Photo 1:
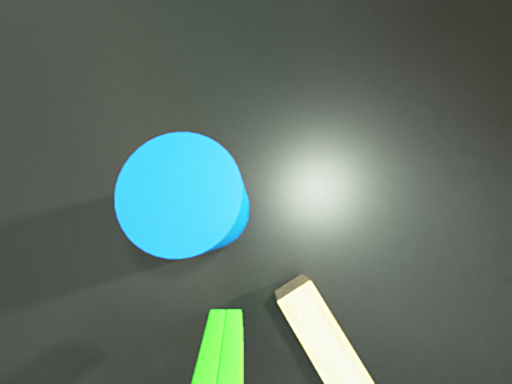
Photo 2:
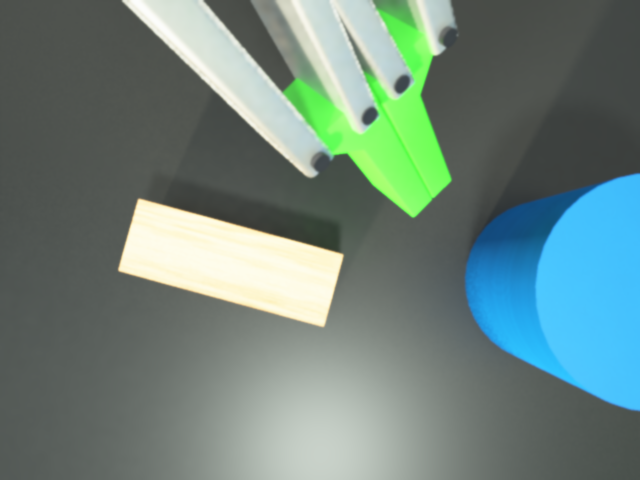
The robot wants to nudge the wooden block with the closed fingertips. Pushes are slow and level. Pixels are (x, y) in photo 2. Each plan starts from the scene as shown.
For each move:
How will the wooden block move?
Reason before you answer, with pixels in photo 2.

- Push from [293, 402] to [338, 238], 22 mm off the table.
Center of mass: [236, 262]
Looking along the push, its line passes 34 mm right of the center of mass.
Pushing on the right turns it counterclockwise.
Answer: It slides, and turns counterclockwise by about 50° (seen from above).

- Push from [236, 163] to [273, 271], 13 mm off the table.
Center of mass: [236, 262]
Looking along the push, its line passes 12 mm left of the center of mass.
Pushing on the left turns it clockwise.
Answer: It slides, and turns clockwise by about 20° (seen from above).

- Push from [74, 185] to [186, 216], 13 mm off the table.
Center of mass: [236, 262]
Looking along the push, its line passes 11 mm left of the center of mass.
Pushing on the left turns it clockwise.
Answer: It slides, and turns clockwise by about 10° (seen from above).
